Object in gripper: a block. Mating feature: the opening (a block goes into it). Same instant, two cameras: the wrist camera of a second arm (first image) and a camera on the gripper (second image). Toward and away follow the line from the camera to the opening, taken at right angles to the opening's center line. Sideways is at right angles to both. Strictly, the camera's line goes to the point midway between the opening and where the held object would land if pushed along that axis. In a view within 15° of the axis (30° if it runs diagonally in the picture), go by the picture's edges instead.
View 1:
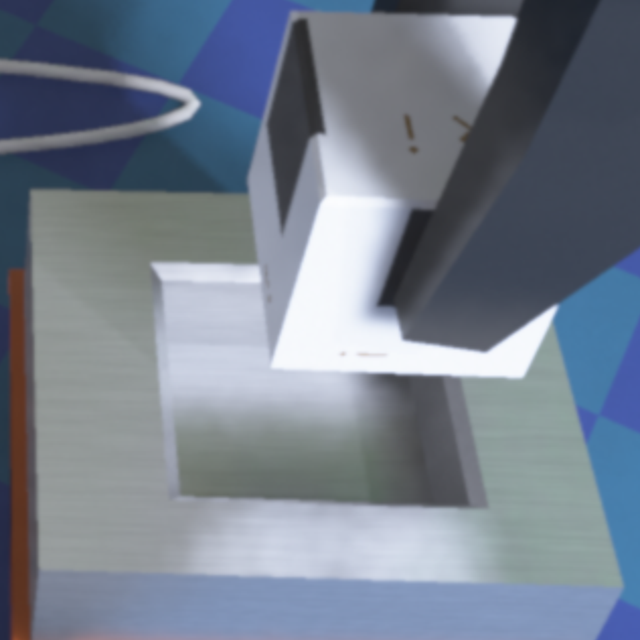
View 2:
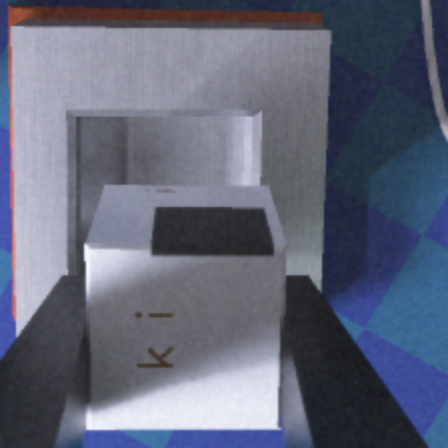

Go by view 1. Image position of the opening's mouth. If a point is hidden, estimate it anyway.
[309, 378]

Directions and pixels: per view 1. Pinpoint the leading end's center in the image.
[378, 277]

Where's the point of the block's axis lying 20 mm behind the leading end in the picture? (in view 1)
[409, 189]

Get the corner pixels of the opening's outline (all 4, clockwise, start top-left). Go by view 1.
[163, 272], [426, 278], [473, 497], [181, 489]

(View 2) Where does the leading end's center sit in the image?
[186, 262]

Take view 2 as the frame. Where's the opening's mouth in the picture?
[164, 204]

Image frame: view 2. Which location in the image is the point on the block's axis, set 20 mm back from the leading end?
[185, 299]

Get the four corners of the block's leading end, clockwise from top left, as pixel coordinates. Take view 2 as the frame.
[108, 187], [264, 188], [260, 334], [109, 334]

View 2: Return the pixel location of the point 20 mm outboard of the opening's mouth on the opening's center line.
[166, 230]

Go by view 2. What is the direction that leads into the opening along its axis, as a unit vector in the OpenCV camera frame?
[-0.09, -0.15, 0.99]

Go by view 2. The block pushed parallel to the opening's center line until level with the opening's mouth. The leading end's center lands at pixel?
[182, 234]

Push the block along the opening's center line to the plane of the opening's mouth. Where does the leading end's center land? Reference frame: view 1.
[355, 357]

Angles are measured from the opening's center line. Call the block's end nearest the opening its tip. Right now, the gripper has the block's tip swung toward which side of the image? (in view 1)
Left

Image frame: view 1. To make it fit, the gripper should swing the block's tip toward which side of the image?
Right

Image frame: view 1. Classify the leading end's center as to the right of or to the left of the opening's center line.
right

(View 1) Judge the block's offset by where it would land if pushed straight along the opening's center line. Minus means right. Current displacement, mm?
-6 mm

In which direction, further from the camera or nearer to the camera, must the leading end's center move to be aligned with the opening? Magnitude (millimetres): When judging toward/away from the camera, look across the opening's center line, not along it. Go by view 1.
nearer, 7 mm

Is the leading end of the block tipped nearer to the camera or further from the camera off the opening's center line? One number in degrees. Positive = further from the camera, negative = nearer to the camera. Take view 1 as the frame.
2

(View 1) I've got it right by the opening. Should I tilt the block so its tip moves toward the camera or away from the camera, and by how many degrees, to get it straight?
Tip toward the camera, 2°
